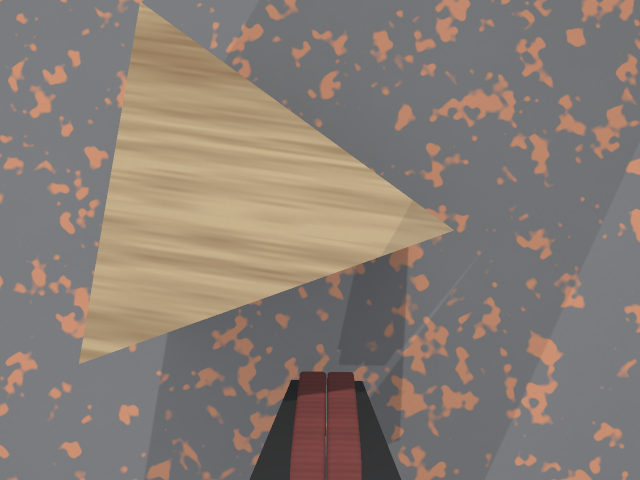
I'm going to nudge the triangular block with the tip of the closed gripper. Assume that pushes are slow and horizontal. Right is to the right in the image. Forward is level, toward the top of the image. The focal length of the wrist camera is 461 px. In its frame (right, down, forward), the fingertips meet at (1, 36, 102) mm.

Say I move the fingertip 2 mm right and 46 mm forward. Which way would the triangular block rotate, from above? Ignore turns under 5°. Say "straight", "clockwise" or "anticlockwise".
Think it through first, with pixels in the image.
The push goes from (326, 404) to (334, 196).
In the image, it goes mostly up.
The center of mass is at (246, 210). Projected to the push's height, it's at (254, 215).
The push's line passes right of the center of mass.
Pushing up, right of the center of mass, turns it counterclockwise.
Answer: anticlockwise
